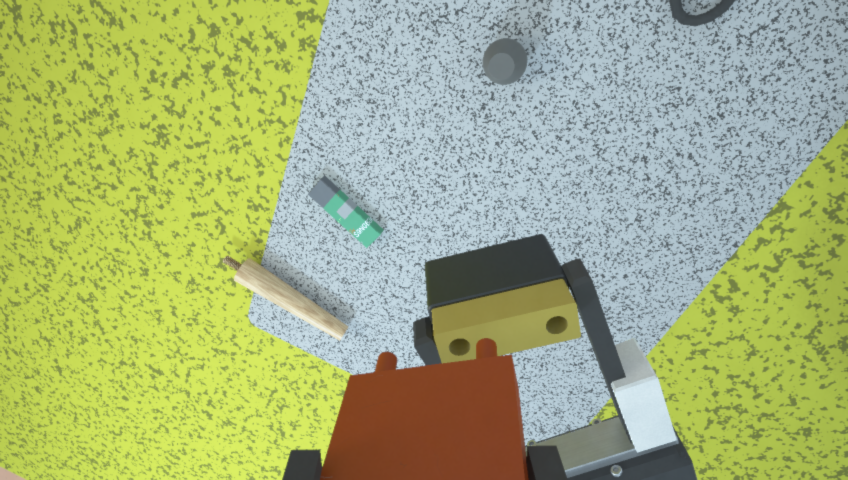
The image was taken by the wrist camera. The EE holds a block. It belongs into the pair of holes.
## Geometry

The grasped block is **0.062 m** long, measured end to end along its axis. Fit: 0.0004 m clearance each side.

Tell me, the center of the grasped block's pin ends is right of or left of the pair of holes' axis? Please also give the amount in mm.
Left, 25.7 mm
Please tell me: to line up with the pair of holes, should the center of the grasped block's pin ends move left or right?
Right
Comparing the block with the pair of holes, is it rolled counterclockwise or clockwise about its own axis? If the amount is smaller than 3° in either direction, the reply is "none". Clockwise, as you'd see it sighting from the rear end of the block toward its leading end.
none
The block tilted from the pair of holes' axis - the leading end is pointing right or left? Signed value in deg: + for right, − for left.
+6
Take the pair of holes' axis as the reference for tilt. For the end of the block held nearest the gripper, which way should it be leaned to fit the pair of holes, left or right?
right
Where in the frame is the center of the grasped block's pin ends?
(436, 351)
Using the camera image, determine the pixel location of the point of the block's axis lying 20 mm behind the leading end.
(432, 392)
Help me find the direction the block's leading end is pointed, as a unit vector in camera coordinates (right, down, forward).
[0.08, -0.46, 0.89]
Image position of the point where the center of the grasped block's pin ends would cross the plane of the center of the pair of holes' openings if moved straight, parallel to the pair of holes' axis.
(435, 344)
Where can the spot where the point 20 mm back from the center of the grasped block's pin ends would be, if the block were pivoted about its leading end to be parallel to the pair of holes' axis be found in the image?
(439, 392)
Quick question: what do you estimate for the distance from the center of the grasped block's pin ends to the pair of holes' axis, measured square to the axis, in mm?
25.8 mm
